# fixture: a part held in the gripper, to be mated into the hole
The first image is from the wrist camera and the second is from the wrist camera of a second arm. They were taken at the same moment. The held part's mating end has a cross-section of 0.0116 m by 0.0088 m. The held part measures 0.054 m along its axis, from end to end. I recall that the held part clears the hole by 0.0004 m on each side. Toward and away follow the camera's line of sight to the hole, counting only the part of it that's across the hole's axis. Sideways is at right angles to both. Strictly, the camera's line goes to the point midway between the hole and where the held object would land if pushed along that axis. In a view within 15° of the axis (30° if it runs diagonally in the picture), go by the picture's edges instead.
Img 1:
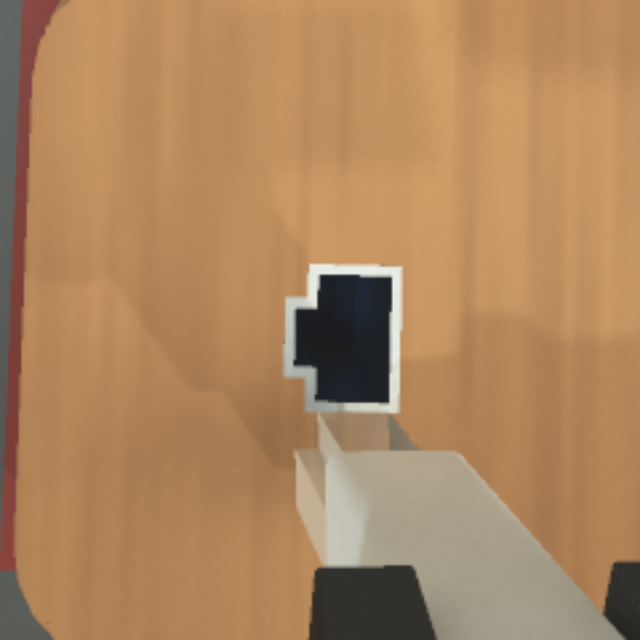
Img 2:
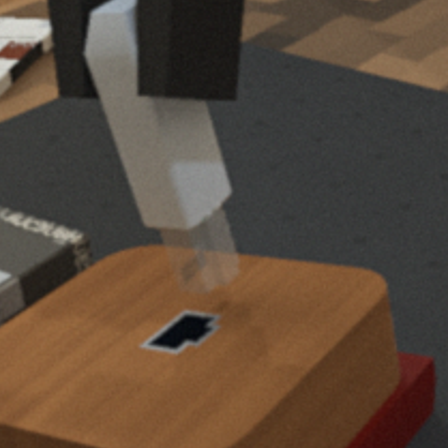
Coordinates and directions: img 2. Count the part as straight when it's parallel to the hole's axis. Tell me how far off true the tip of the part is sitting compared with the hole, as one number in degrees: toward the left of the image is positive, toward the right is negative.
-3°
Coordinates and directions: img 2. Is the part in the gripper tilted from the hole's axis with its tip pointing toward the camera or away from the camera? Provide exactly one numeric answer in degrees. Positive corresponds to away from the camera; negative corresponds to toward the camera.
4
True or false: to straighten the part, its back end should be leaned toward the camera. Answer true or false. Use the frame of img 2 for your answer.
false
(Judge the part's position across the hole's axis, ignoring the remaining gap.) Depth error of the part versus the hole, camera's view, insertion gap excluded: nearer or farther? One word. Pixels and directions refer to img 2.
farther
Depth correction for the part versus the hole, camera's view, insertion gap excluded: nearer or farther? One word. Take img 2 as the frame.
nearer
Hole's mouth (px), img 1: (353, 338)
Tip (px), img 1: (354, 476)
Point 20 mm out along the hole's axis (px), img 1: (410, 423)
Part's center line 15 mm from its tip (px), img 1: (396, 546)
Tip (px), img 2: (210, 277)
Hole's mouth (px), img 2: (181, 331)
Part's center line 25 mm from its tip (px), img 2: (173, 162)
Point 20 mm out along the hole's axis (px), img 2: (155, 237)
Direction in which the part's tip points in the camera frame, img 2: [0.18, 0.81, 0.56]
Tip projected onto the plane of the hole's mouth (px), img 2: (217, 306)
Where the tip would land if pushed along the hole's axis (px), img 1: (338, 445)
